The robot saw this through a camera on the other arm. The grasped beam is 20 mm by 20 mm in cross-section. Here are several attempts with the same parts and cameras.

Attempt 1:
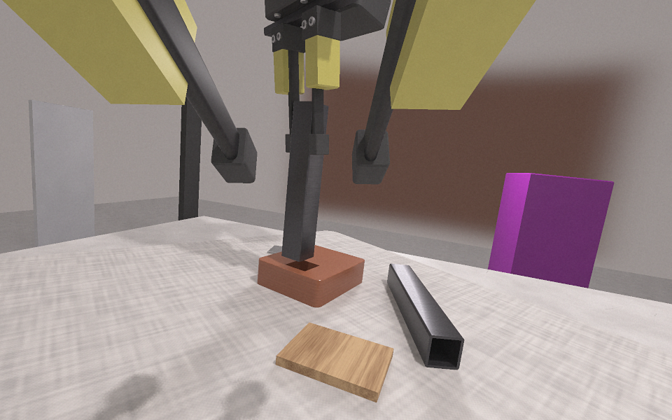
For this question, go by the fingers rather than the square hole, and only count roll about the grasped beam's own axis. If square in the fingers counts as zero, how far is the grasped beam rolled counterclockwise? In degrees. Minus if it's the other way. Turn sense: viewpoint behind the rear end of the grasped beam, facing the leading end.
17.2
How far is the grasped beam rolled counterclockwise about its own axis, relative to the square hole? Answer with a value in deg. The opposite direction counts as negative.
-0.1
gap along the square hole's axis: 6.8 mm

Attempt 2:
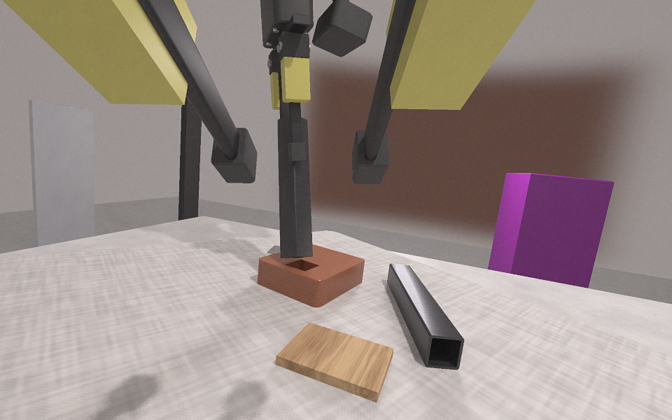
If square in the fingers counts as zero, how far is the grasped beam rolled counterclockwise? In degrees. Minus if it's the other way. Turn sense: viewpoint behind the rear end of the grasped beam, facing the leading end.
30.9
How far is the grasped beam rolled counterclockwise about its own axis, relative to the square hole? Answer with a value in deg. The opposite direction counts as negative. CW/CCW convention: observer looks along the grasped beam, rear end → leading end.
-6.0
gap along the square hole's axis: 6.1 mm

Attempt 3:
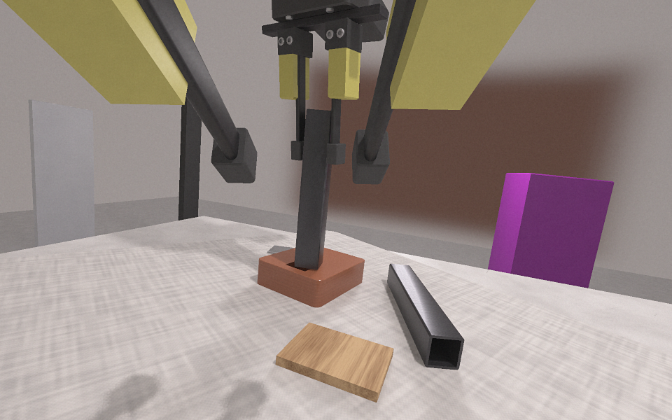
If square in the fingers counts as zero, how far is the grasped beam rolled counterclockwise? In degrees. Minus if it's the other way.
22.6
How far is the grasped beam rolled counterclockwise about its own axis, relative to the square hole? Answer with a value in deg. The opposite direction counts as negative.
22.6
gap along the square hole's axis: 1.6 mm

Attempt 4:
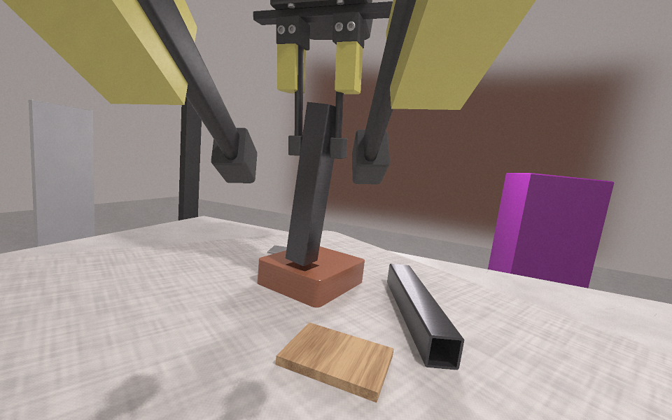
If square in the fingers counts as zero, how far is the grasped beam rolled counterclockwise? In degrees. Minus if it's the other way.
-14.1
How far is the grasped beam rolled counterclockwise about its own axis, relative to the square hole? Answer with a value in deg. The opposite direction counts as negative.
1.5
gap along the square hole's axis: 5.7 mm

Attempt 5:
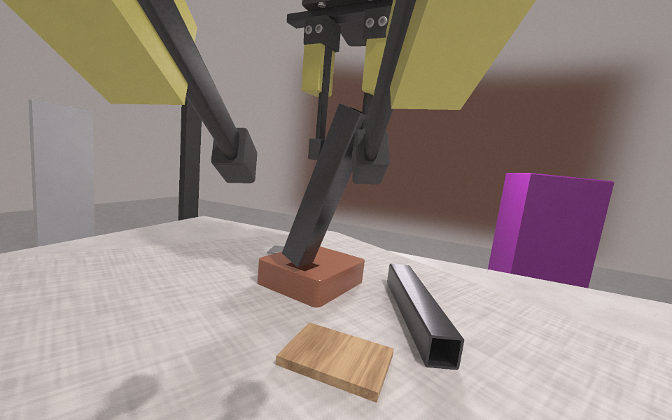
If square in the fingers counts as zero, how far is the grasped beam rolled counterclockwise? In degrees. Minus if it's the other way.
-7.5
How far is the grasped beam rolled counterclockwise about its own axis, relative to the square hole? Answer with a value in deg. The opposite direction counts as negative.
-3.2
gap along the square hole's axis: 8.2 mm

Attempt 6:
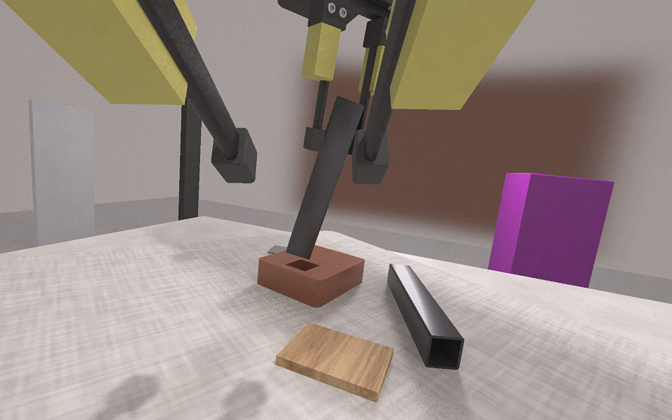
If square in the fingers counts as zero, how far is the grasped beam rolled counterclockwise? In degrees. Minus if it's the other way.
-30.9
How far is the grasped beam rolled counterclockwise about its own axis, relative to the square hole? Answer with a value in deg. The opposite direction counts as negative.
34.1
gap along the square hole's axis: 12.9 mm

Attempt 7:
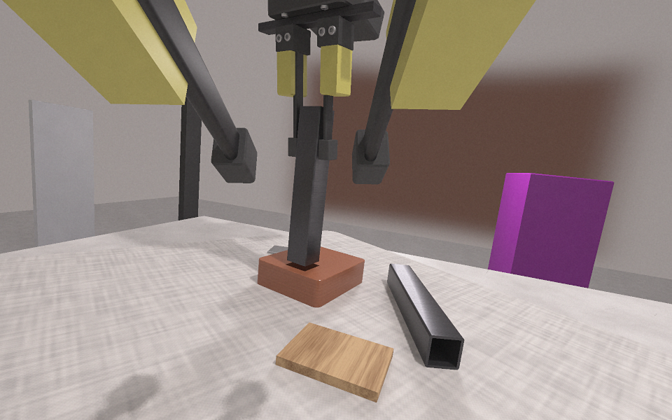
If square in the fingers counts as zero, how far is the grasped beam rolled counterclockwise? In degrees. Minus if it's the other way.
0.0
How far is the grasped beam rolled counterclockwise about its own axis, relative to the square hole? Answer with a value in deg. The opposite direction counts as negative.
0.0
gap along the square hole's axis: 3.9 mm
